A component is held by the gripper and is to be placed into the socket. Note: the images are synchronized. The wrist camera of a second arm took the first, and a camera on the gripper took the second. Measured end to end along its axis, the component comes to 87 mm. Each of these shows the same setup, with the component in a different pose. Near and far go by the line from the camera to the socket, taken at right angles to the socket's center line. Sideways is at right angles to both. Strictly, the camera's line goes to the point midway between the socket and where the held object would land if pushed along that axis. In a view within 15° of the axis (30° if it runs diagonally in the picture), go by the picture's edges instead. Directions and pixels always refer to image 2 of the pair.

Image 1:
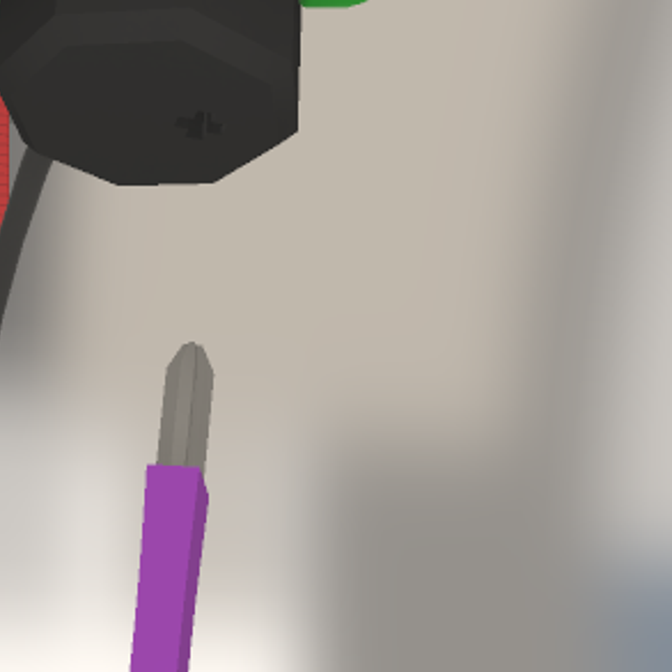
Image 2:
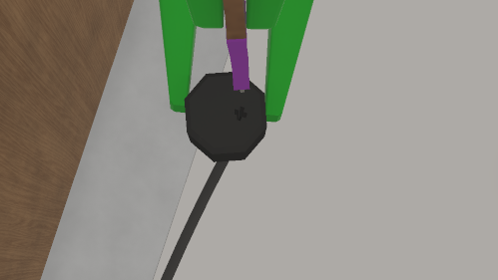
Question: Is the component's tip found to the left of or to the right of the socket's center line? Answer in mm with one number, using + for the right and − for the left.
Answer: 0.5
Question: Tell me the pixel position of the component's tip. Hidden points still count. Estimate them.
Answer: (242, 88)
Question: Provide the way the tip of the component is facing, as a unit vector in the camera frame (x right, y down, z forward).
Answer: [0.04, -0.01, 1.00]

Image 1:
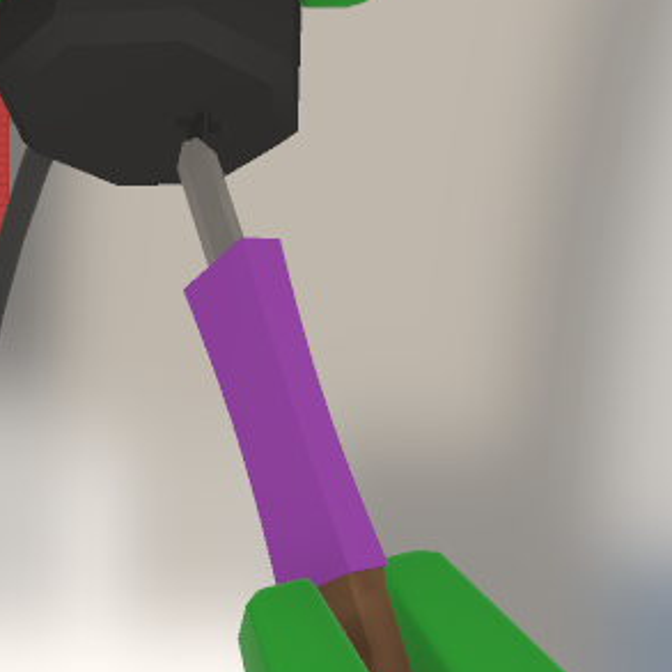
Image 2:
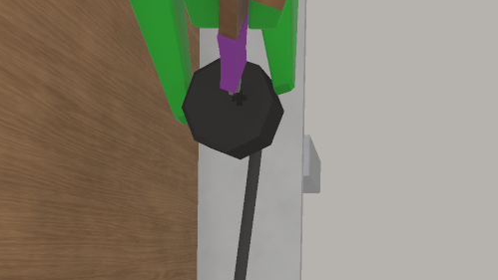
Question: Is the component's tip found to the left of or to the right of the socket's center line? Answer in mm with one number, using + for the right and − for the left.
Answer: -1.1
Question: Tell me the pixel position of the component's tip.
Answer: (233, 91)
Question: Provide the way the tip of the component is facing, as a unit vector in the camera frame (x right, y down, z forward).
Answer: [-0.01, 0.01, 1.00]

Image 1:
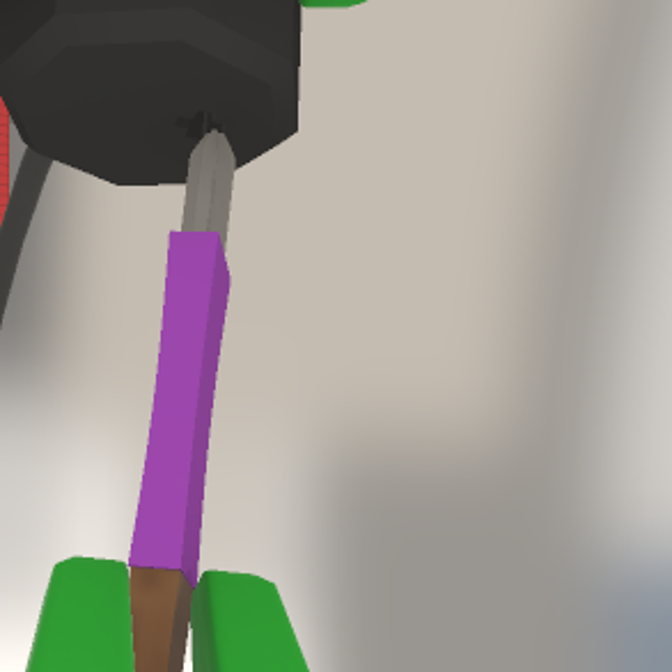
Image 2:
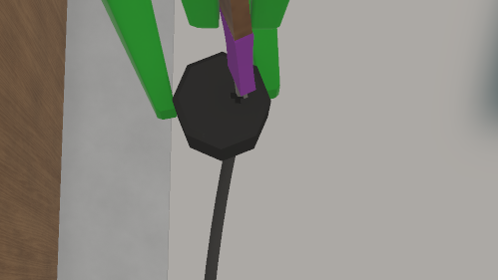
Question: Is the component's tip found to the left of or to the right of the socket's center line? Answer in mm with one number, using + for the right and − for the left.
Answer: 1.5
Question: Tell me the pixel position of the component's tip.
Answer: (243, 94)
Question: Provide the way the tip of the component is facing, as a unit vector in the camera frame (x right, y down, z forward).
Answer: [0.05, 0.04, 1.00]

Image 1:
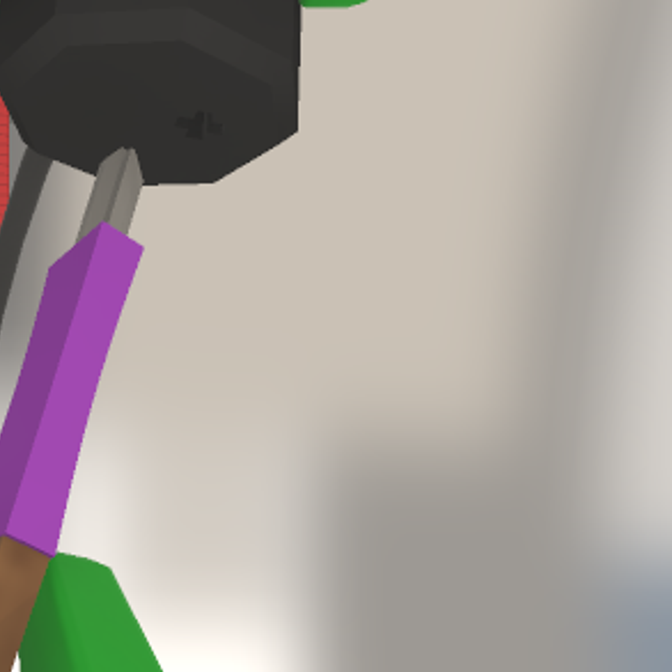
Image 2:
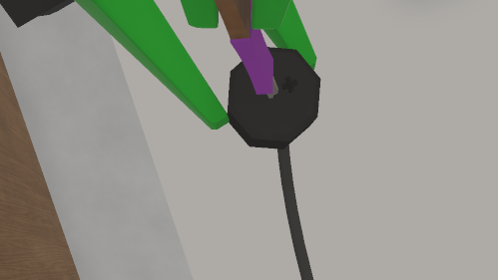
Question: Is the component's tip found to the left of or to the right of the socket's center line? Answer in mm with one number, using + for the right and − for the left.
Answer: -3.5
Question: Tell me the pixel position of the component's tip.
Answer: (272, 94)
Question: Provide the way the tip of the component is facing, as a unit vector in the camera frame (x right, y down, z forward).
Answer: [0.22, 0.04, 0.97]

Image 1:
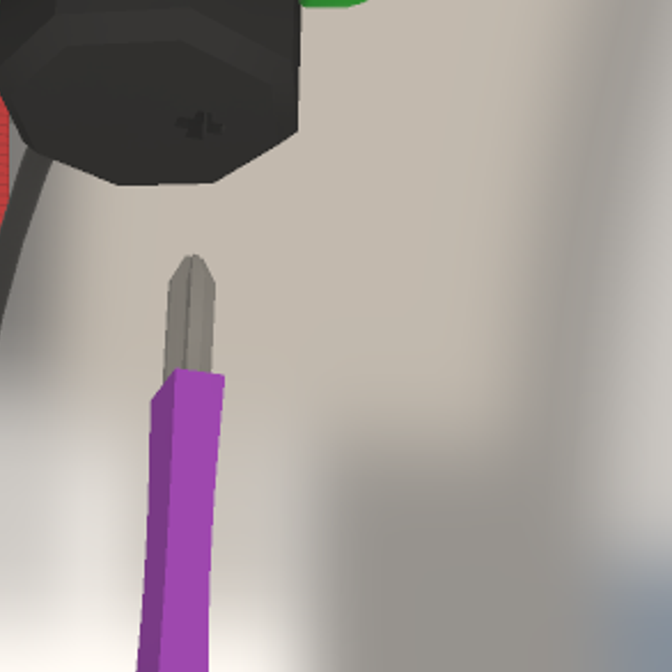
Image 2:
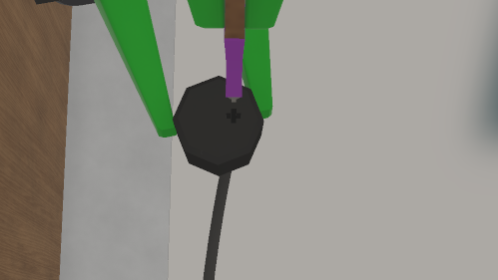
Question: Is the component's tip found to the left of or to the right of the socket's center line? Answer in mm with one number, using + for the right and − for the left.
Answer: 0.0
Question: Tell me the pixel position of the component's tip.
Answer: (233, 98)
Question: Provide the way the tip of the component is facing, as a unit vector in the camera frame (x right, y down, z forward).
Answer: [-0.01, 0.06, 1.00]

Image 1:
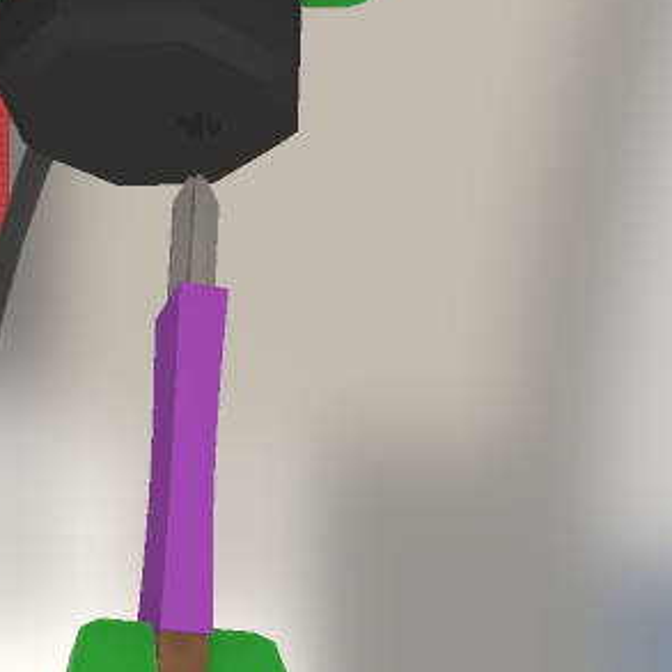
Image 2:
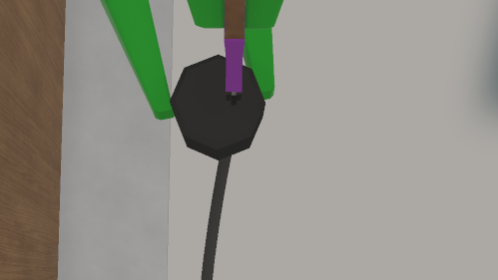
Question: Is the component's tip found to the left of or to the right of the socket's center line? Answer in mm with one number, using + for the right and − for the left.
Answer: 0.0
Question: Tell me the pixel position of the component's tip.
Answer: (233, 91)
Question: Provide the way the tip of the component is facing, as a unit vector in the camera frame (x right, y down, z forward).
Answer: [-0.01, 0.01, 1.00]
